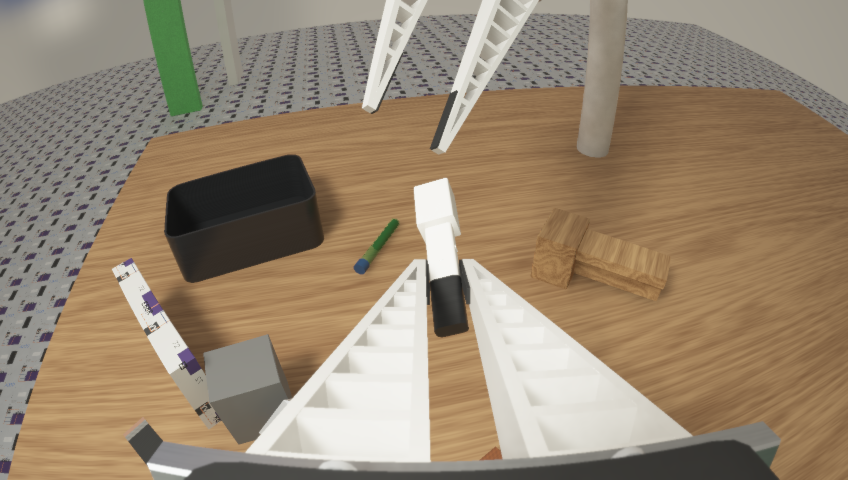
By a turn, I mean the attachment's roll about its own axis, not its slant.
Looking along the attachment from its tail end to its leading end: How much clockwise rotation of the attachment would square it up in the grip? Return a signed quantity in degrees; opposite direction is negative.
18
